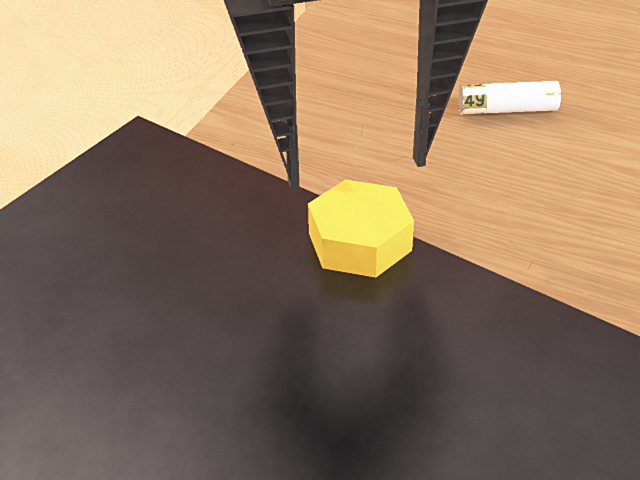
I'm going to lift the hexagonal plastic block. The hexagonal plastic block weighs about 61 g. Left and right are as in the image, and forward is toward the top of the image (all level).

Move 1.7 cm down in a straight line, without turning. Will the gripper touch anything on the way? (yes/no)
no
